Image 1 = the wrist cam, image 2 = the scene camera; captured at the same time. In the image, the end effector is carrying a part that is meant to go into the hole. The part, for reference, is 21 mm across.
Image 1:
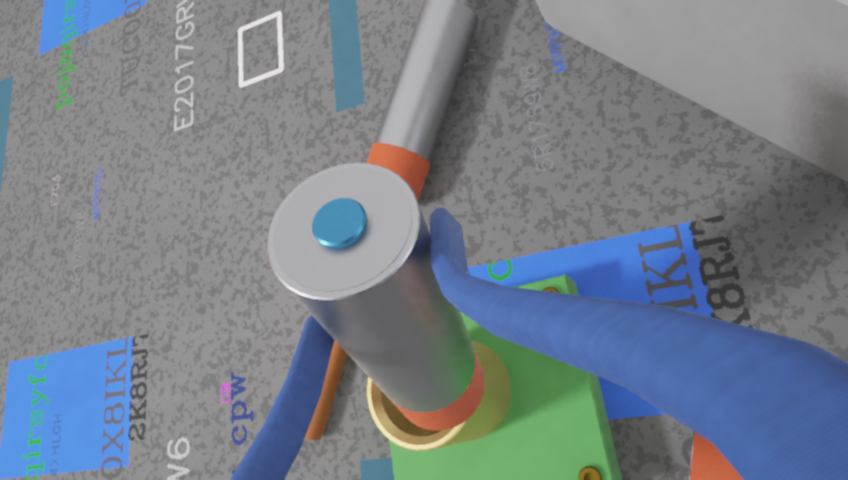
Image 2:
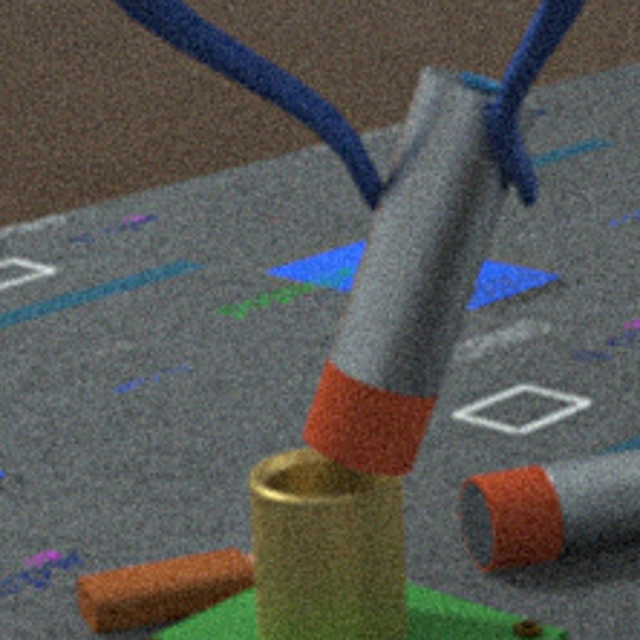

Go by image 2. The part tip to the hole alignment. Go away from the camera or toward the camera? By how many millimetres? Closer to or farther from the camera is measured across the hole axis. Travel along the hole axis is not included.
Away, 5.7 mm

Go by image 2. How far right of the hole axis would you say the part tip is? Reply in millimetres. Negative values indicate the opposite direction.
6.0

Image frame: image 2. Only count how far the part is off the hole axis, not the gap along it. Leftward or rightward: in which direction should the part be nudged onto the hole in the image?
Leftward

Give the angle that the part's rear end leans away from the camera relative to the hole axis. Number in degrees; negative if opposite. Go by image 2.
1

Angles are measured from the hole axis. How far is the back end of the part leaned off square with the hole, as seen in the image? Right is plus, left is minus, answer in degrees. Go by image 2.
20°

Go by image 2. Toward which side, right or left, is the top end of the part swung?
right
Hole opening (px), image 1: (417, 389)
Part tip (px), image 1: (439, 384)
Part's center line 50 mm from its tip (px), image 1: (381, 290)
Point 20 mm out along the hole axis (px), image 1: (377, 388)
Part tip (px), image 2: (357, 452)
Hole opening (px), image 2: (325, 472)
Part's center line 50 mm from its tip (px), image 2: (444, 194)
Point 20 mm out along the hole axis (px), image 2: (320, 369)
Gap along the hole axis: 5.6 mm
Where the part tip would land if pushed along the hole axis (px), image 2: (358, 481)
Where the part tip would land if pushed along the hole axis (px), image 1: (448, 384)

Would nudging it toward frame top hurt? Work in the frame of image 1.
Yes

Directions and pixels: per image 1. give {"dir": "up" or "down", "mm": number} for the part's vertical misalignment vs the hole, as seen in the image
{"dir": "up", "mm": 1.2}

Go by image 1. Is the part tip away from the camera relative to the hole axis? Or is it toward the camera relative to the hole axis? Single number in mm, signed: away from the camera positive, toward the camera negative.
-8.2
